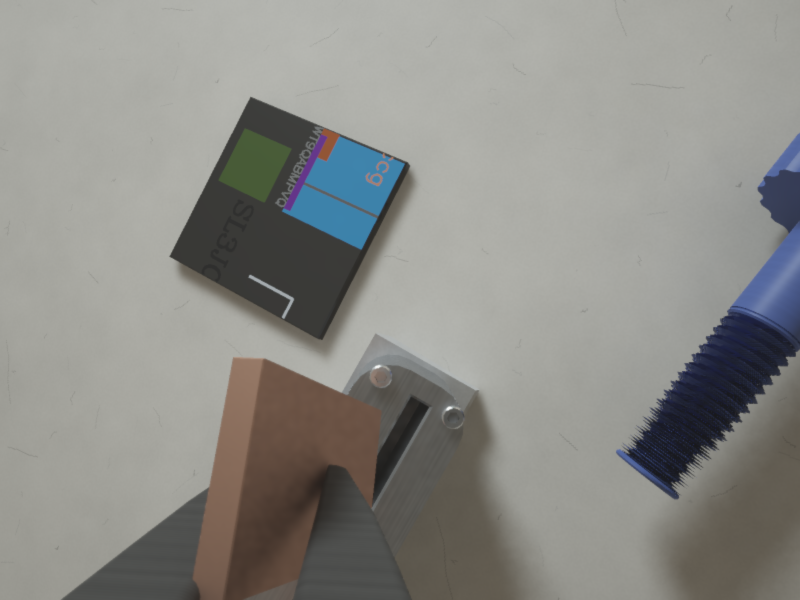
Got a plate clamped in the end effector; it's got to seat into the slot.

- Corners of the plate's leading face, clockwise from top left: (361, 409), (381, 410), (367, 553), (346, 550)
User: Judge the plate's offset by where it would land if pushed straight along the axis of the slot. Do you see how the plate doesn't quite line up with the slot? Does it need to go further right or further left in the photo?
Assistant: It needs to go further right.
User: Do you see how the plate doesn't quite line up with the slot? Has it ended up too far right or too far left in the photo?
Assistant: It's ended up too far left.
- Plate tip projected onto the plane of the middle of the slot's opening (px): (370, 447)
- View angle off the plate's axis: 17.7°
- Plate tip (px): (364, 478)
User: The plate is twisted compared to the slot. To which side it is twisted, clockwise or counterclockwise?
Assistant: Counterclockwise
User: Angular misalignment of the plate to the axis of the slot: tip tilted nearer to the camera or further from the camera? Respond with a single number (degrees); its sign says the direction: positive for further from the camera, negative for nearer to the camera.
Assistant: +17.1
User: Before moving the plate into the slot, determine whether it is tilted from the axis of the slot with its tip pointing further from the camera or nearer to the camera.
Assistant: Further
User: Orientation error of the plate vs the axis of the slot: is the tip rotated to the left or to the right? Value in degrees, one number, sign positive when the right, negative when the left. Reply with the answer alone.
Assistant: +16.4
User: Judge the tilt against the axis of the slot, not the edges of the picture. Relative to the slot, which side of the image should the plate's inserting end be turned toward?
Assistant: Left
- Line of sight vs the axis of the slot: 15.9°
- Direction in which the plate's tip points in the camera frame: [0.25, 0.31, 0.92]
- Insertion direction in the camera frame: [0.00, -0.01, 1.00]
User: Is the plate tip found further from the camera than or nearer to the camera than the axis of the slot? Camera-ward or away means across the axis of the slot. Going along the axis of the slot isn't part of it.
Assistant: Nearer
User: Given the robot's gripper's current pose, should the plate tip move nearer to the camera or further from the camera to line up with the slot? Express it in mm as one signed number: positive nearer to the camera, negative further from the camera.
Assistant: -0.6
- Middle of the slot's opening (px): (391, 452)
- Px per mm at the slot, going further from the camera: 3.6
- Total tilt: 23.5°
